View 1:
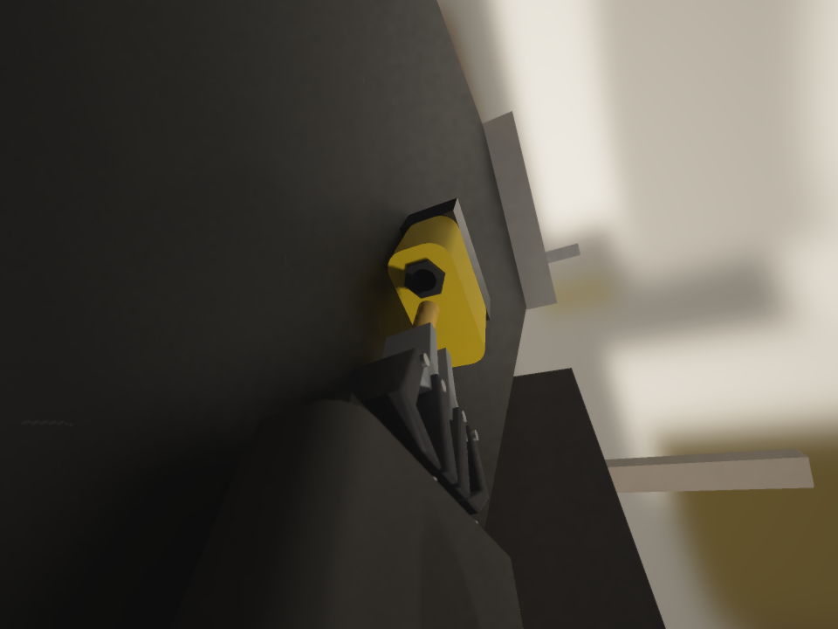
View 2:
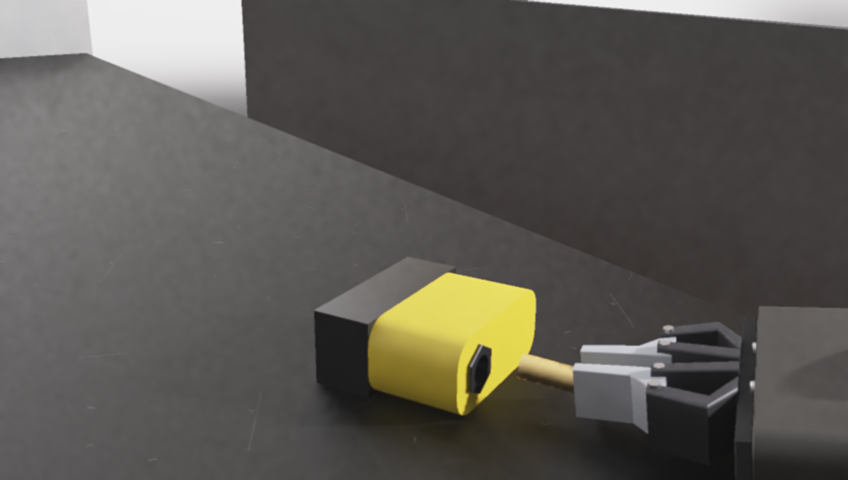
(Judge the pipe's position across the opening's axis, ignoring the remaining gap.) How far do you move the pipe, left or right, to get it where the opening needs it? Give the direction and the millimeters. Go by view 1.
7 mm left

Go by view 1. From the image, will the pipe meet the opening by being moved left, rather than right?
Yes

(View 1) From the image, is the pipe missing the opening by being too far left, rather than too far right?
No

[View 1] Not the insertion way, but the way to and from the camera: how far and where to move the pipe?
7 mm closer to the camera

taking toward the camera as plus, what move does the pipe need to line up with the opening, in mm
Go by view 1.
+7 mm

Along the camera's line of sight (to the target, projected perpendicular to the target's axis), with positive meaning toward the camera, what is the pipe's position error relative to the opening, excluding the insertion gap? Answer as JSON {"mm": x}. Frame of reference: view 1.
{"mm": -7}

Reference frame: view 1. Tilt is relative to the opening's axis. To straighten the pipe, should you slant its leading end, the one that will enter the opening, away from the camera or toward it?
away

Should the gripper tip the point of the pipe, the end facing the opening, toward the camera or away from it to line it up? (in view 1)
Away from it

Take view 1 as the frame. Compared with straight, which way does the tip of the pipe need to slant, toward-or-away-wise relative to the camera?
Away from the camera
